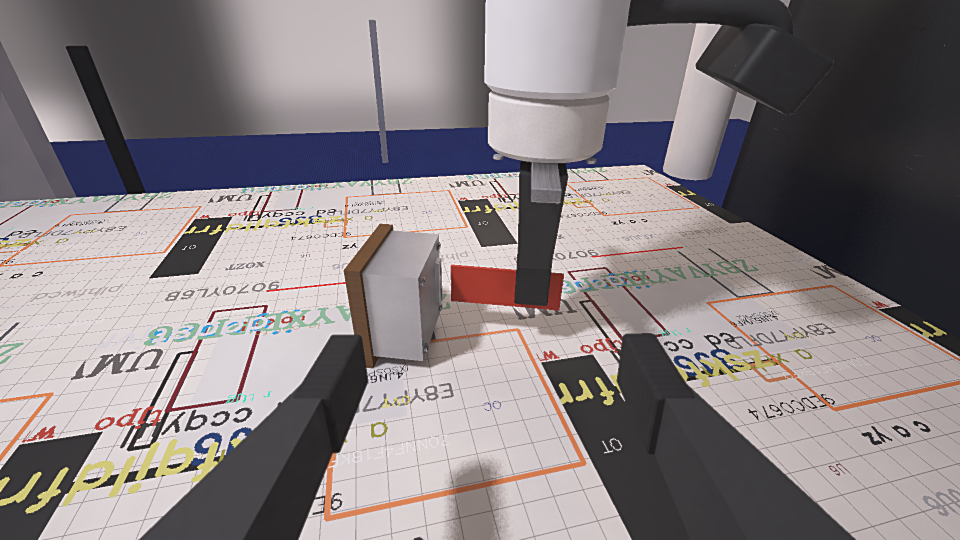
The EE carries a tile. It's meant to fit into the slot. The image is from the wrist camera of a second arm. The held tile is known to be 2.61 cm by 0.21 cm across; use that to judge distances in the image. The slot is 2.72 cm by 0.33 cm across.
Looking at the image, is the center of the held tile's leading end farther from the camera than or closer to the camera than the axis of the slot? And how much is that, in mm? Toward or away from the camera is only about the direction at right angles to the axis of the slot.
Unclear from this view: somewhere between 10.0 mm closer and 5.0 mm farther. A closer look or another angle would help.
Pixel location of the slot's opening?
[441, 282]
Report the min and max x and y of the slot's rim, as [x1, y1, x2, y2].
[439, 262, 442, 301]
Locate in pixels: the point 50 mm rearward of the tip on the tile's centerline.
[530, 289]
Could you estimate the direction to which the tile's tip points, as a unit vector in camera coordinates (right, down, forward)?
[-0.99, -0.08, 0.10]
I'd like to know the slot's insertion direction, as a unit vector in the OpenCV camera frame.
[-0.99, -0.08, 0.10]
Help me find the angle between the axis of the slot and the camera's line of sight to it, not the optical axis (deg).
79.4°
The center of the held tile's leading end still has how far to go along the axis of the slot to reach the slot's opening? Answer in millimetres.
6.4 mm
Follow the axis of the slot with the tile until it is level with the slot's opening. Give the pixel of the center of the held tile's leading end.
[441, 282]
